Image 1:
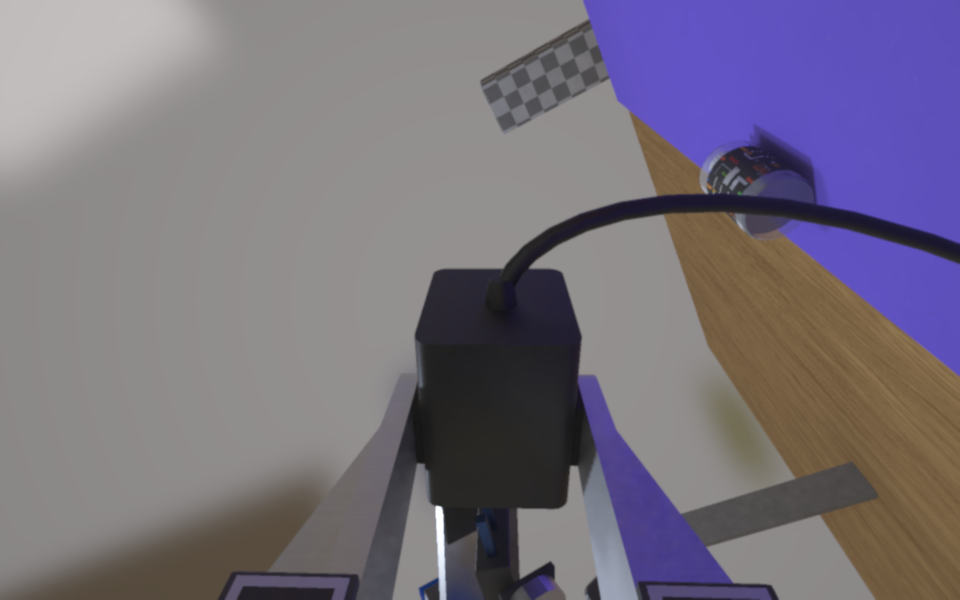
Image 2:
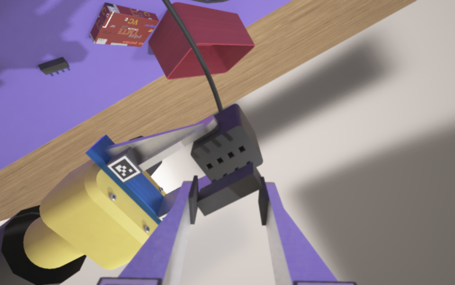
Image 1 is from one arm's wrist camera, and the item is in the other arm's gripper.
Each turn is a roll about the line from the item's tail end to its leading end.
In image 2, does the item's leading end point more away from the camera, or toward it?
Away

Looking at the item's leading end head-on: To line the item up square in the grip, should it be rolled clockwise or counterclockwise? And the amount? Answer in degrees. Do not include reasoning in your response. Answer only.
Counterclockwise, 31.6 degrees
